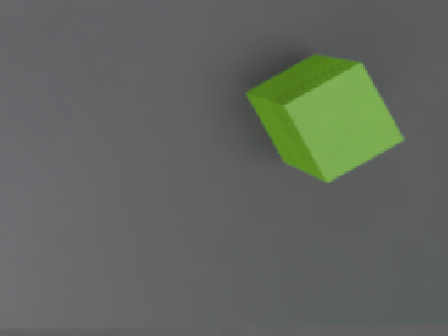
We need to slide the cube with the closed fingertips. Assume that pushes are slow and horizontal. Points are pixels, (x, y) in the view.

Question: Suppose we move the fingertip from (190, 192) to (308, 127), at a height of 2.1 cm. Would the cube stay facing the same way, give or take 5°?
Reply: Yes.
